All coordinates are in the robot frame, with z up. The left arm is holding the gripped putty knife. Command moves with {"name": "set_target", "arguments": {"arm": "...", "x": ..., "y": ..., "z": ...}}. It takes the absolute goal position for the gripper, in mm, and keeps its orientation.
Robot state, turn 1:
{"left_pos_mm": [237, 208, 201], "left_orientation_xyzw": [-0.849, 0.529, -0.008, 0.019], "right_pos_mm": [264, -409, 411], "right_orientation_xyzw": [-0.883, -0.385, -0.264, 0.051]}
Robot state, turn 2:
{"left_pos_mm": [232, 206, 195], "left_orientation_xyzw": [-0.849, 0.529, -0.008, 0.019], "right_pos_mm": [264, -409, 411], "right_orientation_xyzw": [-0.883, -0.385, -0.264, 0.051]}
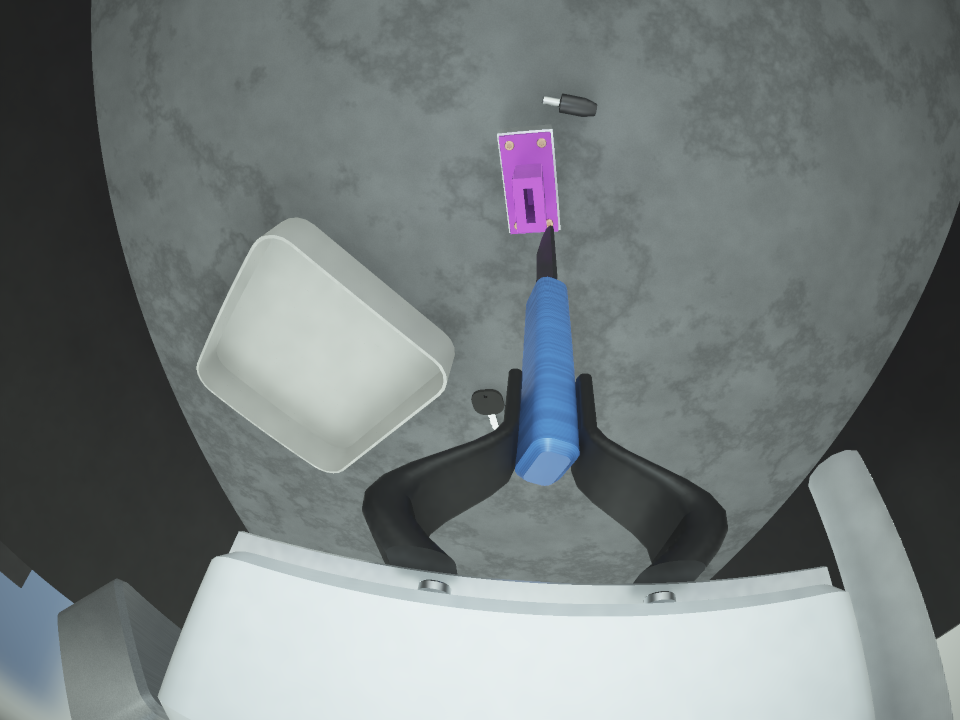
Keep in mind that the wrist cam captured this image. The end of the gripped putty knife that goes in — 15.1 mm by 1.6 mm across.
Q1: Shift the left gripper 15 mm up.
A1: {"name": "set_target", "arguments": {"arm": "left", "x": 232, "y": 206, "z": 210}}

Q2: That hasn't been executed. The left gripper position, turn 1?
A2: [237, 208, 201]
